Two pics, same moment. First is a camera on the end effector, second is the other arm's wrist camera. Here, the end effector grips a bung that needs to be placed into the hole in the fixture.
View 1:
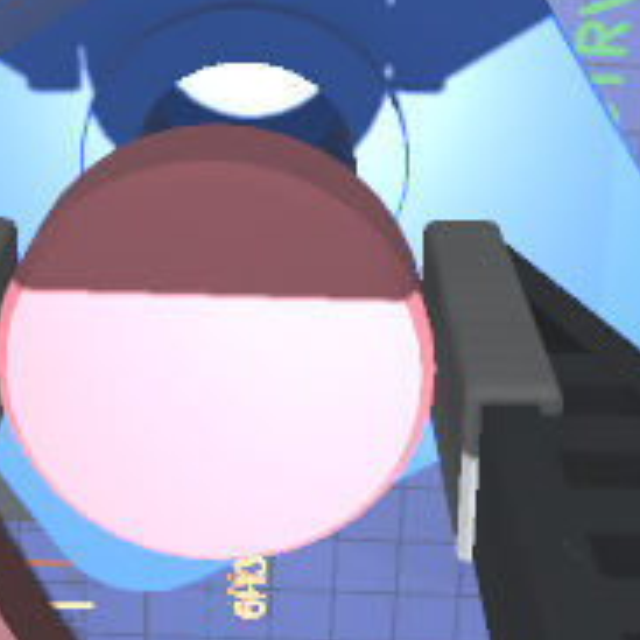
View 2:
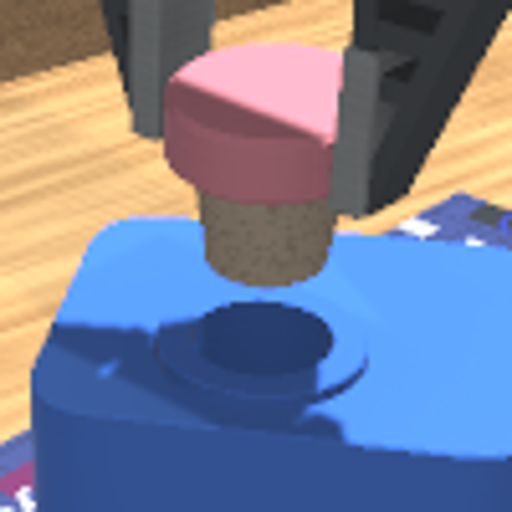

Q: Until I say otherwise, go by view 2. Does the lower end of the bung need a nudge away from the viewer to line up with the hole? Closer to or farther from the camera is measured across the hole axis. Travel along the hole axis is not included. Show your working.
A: View 2: leading end at [266, 254], hole at [261, 336]
View 1: leading end at [235, 226], hole at [244, 168]
Let g be the gap along the axis, d the offset away from view 2's camera, and s the offset to the right in view 2
s ≈ -0.2 mm
In view 2 it looks 12.1 mm out along the axis: 0.86 g + 0.51 d = 12.1
In view 1 it looks -0.5 mm across the axis (right is positive): 0.66 d - 0.76 s = -0.5
Solving: g = 14.7 mm, d = -1.0 mm
So: Yes
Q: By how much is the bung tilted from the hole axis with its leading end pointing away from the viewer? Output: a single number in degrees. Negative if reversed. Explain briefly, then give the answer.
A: Leading end at [266, 254]
20 mm back along its center line: [272, 128]
If it were straight, that would be at [275, 124]
The difference has a component of 3.9 px toward the viewer
At about 2.97 px/mm, that's 3.9 / 2.97 = 1.3 mm
Its back end leans asin(1.3 / 20) = 4° that way, so its leading end points away from the viewer
So: 4
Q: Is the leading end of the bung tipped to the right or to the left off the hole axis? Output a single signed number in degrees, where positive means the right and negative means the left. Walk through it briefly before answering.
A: Leading end at [266, 254]
20 mm back along its center line: [272, 128]
If it were straight, that would be at [275, 124]
The difference has a component of 2.3 px to the left
At about 7.14 px/mm, that's 2.3 / 7.14 = 0.3 mm
Its back end leans asin(0.3 / 20) = 1° that way, so its leading end points to the right
So: 1
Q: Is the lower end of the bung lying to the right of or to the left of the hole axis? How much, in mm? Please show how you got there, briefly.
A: Leading end at [266, 254], hole at [261, 336]
Gap along the axis ≈ 14.5 mm
Pushed straight in, it lands at [260, 340]
Its miss has a component of 1.1 px to the left
Scale that way ≈ 6.42 px/mm
Offset = 1.1 / 6.42 = 0.2 mm
So: Left, 0.2 mm
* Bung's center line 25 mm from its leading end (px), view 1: [212, 370]
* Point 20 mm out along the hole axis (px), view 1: [238, 264]
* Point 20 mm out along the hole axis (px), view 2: [270, 217]
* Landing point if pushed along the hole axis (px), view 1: [240, 160]
